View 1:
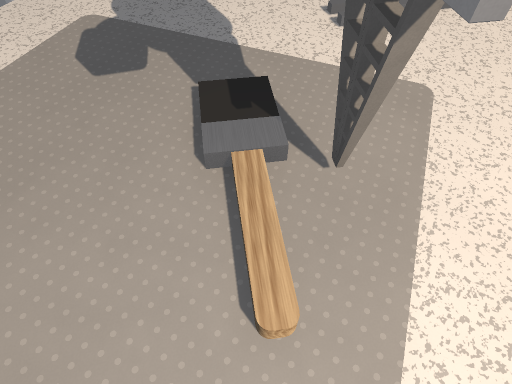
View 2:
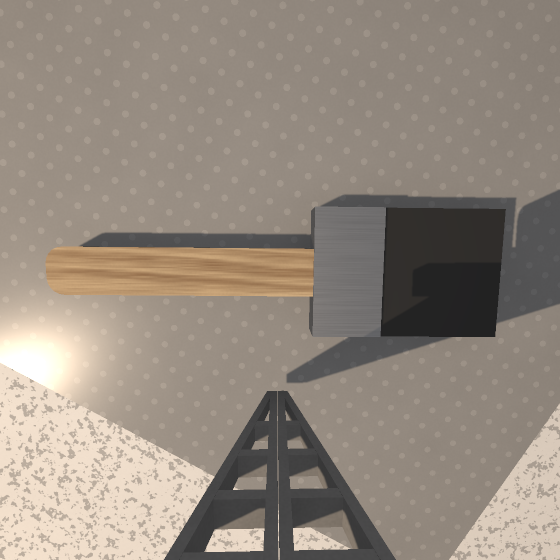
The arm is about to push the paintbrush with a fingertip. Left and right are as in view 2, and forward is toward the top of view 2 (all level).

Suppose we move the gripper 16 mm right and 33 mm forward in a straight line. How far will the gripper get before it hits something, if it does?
About 27 mm
